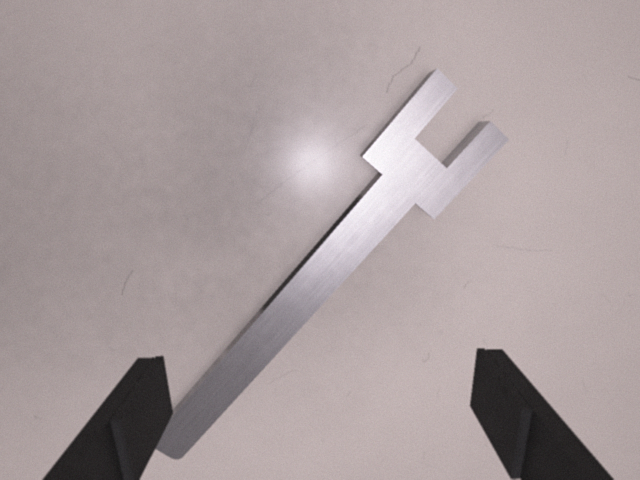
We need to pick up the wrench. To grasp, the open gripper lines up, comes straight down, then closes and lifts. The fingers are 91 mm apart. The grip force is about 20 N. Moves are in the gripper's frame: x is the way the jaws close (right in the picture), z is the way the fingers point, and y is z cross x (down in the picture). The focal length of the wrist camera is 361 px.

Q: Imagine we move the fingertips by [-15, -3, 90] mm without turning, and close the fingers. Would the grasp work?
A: No

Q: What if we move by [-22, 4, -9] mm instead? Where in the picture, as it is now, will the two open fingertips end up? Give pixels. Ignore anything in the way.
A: [78, 420] and [404, 412]

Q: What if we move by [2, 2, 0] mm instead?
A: [177, 388] and [479, 381]

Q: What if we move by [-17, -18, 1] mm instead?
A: [103, 332] and [419, 324]

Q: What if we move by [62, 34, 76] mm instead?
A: [350, 339] and [522, 335]
